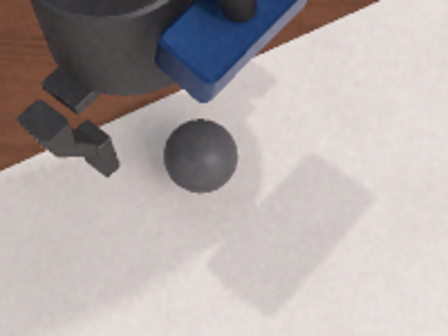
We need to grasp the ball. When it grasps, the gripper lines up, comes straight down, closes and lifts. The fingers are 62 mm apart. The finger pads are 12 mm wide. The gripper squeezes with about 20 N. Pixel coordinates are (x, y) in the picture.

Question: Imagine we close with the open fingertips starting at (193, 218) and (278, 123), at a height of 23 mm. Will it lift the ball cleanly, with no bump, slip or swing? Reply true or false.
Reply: false
